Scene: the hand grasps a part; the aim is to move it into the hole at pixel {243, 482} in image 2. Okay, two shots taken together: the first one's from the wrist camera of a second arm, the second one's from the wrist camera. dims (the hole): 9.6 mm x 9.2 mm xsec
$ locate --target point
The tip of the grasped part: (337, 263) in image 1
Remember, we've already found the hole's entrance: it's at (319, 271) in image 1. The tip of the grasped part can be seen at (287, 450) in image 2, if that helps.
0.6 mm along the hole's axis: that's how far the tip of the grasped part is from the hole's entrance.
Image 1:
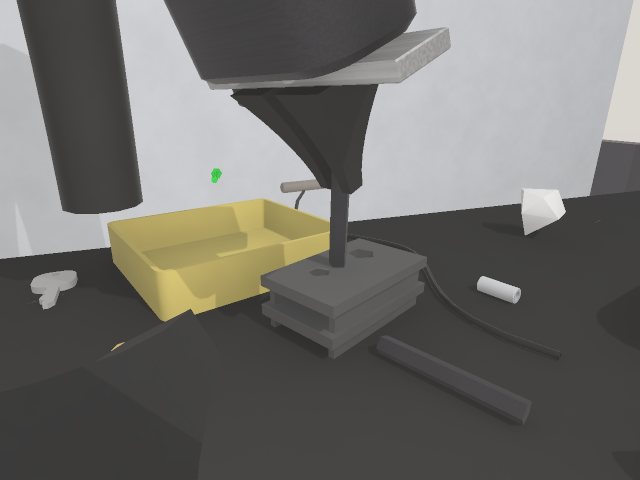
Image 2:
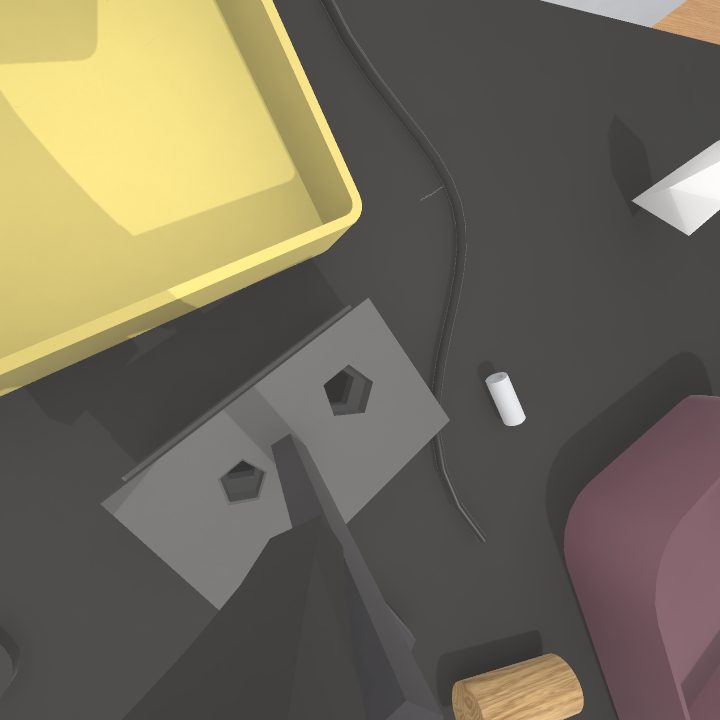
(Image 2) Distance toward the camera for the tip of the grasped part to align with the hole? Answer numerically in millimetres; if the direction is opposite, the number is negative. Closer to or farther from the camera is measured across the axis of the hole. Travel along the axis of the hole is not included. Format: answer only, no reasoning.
-3.3
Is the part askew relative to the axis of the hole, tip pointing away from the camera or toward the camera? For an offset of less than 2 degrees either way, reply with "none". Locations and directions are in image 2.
toward
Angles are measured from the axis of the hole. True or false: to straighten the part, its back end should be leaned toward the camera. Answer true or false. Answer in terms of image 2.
true
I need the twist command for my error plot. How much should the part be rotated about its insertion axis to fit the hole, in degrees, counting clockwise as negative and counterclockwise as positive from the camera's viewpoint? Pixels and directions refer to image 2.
7°
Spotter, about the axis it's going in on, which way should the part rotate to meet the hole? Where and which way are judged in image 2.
Counterclockwise
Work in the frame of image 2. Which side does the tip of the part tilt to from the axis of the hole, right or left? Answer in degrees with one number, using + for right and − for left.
3
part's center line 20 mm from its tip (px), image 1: (339, 225)
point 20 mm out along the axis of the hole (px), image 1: (319, 229)
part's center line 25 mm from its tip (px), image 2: (310, 512)
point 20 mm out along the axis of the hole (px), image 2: (248, 526)
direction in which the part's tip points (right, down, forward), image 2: [-0.35, -0.16, 0.92]
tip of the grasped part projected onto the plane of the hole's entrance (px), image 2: (287, 450)
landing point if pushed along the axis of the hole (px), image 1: (337, 265)
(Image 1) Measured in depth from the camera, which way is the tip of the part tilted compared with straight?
Away from the camera
